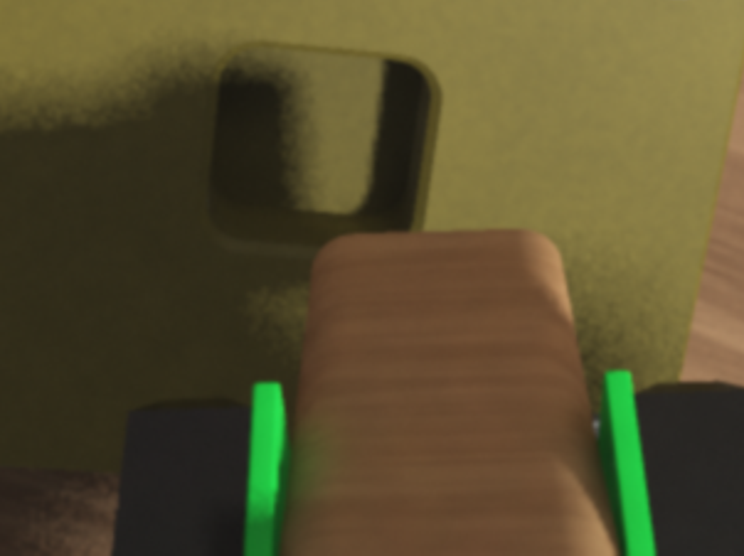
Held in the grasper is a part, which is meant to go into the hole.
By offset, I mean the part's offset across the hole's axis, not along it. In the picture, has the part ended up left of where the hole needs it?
No

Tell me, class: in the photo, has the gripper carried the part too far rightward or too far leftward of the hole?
It has carried it too far rightward.

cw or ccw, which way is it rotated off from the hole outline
ccw

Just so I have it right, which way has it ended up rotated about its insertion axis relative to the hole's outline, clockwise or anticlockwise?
Anticlockwise

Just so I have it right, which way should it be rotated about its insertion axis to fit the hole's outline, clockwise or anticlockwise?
Clockwise

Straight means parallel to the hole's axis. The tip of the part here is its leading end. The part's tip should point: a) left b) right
a

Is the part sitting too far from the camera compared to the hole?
Yes

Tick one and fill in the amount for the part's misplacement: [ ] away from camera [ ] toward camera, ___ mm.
Away from camera, 3 mm

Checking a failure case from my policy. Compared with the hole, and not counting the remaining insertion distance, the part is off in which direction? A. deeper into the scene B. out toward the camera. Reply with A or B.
A
